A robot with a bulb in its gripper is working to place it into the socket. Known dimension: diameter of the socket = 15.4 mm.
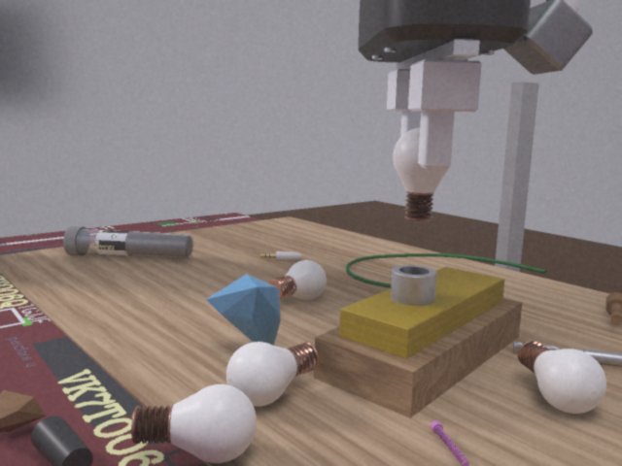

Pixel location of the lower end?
x=418, y=218

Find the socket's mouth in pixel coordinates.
x=414, y=270

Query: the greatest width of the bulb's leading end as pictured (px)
27 px

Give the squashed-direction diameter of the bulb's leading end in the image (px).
5 px

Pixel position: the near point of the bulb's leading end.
x=418, y=221

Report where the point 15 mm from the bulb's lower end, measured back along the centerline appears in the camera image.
x=420, y=188

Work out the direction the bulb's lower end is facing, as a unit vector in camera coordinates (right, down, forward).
[-0.02, 0.98, 0.21]

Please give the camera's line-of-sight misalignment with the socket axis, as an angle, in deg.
74.5 degrees

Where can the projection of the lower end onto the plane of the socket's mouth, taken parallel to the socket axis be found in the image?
x=415, y=270

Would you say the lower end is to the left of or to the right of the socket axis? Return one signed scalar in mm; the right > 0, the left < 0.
0

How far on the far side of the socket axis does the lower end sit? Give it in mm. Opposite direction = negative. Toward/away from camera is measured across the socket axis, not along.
0

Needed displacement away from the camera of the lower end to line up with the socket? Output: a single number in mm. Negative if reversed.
0
